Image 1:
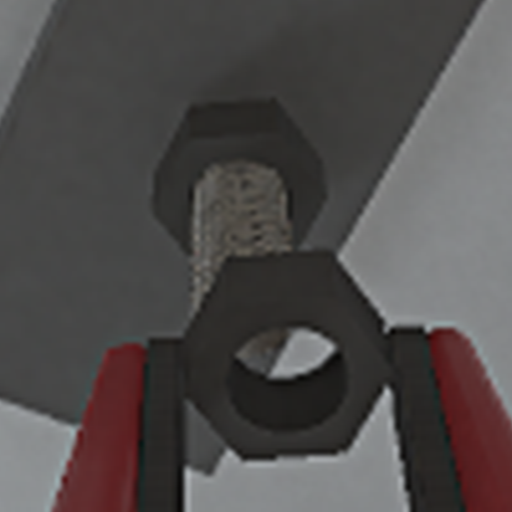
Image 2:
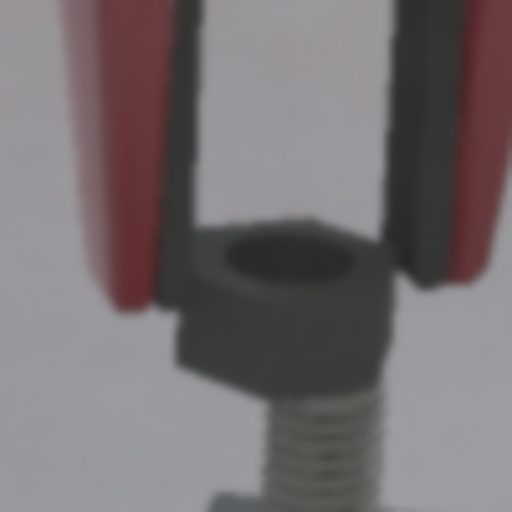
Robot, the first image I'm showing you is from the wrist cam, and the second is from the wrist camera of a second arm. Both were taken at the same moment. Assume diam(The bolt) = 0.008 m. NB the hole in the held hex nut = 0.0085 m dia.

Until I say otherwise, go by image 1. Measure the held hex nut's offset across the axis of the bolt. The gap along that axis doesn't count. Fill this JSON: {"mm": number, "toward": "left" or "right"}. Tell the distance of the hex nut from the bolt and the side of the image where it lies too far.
{"mm": 2.9, "toward": "right"}
